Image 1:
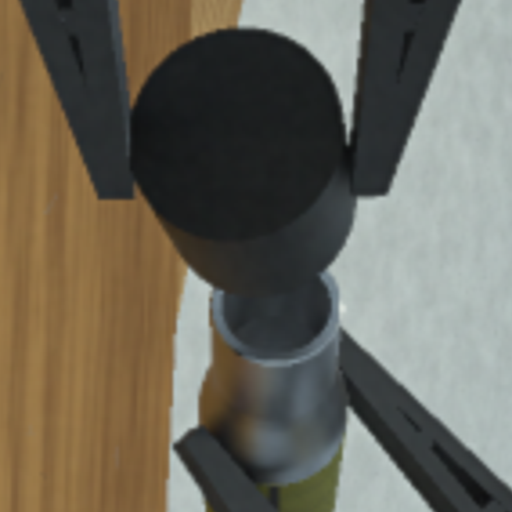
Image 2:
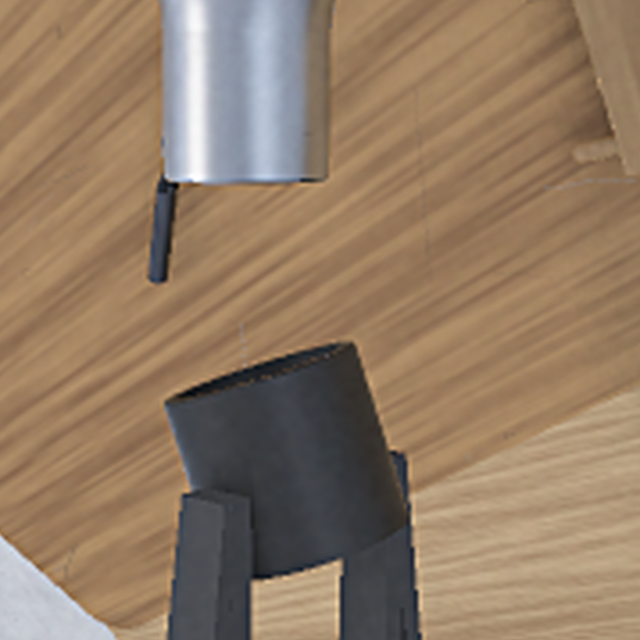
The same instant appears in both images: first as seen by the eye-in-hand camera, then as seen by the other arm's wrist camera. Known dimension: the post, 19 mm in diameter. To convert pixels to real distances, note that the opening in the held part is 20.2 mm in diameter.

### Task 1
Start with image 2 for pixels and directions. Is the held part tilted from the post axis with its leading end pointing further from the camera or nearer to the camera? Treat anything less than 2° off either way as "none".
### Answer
Further
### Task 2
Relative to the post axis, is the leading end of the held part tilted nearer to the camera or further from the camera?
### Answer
Further
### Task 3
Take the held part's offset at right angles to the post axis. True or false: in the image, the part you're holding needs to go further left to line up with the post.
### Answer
True
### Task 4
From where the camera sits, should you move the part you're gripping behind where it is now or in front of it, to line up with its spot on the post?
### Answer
In front
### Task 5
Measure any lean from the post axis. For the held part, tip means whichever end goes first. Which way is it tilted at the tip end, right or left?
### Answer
left
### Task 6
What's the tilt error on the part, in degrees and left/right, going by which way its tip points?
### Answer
18° left
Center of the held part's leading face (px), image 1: (261, 204)
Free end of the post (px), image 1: (276, 304)
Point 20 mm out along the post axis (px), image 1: (279, 217)
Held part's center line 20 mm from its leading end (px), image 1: (236, 140)
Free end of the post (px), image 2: (246, 181)
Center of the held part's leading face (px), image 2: (258, 371)
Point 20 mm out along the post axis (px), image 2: (246, 352)
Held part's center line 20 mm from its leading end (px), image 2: (309, 529)
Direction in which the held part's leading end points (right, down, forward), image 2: [-0.31, -0.95, -0.06]
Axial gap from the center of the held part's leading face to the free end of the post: 2.3 cm
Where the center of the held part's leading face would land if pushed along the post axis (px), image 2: (258, 180)
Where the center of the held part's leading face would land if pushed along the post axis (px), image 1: (260, 303)
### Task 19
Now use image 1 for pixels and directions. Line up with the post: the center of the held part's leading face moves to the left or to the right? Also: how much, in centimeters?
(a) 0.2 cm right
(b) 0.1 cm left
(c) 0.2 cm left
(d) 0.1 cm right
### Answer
a
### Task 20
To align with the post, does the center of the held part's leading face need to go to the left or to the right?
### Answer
Right
